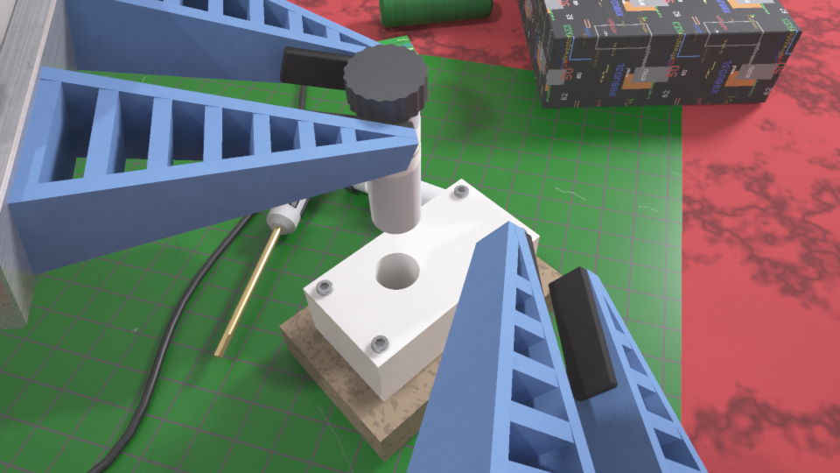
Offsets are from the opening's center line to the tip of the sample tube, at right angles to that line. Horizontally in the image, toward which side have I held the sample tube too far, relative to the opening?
The right.
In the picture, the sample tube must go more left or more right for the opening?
More left
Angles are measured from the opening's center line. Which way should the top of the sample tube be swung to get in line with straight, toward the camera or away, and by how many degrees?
Away from the camera, 6°
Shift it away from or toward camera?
Away
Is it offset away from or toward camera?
Toward
